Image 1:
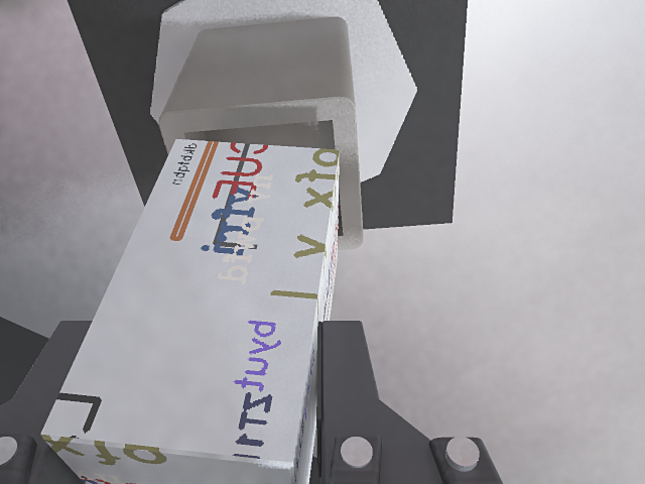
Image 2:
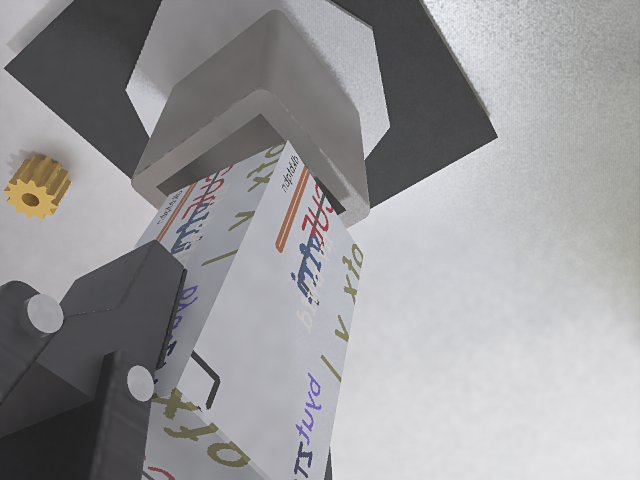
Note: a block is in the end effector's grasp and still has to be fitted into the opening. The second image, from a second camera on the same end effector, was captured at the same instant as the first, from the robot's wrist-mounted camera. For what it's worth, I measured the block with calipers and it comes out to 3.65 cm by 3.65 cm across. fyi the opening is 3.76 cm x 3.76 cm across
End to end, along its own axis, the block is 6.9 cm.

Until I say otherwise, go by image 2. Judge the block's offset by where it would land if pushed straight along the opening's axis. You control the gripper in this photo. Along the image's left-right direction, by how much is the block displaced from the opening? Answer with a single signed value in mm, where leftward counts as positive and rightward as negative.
-4.7 mm

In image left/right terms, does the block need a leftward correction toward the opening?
Yes

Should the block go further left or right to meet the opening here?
left

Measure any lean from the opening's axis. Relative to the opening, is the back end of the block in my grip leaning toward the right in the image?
No

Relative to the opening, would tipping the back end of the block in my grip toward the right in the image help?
Yes

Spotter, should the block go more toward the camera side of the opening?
No

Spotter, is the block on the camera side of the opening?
Yes

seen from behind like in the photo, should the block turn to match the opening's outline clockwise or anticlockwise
anticlockwise

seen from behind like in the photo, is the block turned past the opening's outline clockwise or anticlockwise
clockwise

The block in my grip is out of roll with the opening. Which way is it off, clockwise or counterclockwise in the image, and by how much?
Clockwise, by 5°.
